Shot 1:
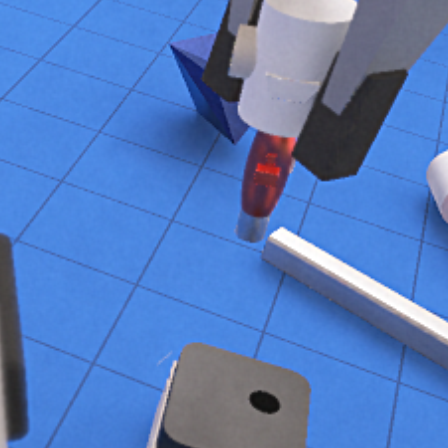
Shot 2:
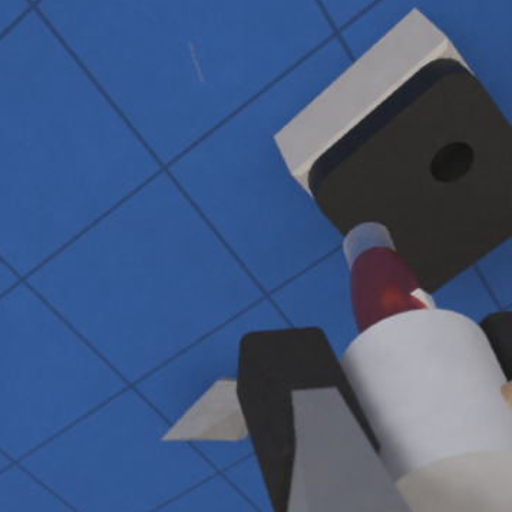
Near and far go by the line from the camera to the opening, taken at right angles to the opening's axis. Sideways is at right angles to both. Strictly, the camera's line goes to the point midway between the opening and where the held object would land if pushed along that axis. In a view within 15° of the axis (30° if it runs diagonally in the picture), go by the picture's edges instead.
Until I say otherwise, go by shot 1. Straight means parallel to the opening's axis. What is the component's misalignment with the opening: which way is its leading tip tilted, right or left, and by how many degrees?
Right, 5 degrees

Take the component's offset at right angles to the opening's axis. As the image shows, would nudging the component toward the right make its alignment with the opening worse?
No

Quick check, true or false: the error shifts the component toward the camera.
False

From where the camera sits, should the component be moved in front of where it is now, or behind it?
in front

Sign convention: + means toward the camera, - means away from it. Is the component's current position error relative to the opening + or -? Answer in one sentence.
The error is -.
